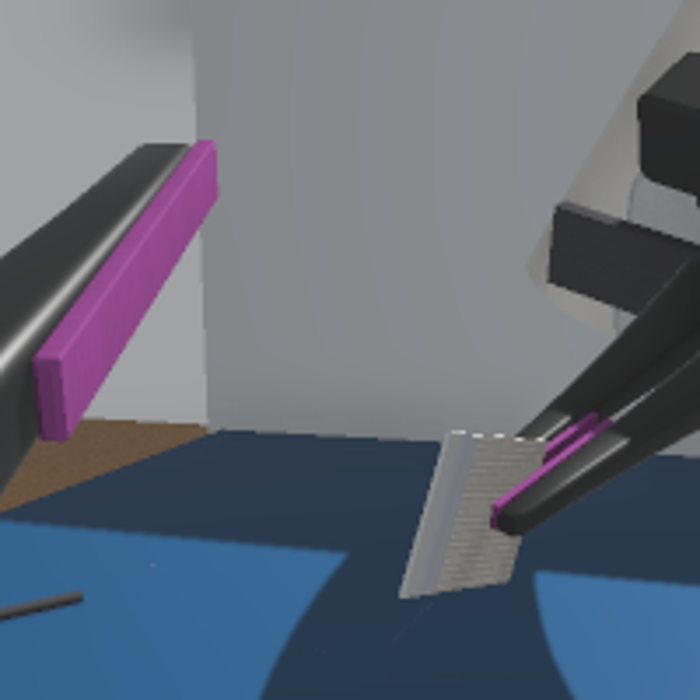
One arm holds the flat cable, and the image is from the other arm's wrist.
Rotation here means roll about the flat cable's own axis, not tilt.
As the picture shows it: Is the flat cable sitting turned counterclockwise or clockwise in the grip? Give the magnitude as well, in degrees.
5° counterclockwise

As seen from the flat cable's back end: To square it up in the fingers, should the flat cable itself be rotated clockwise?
No

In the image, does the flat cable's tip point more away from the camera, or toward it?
Toward
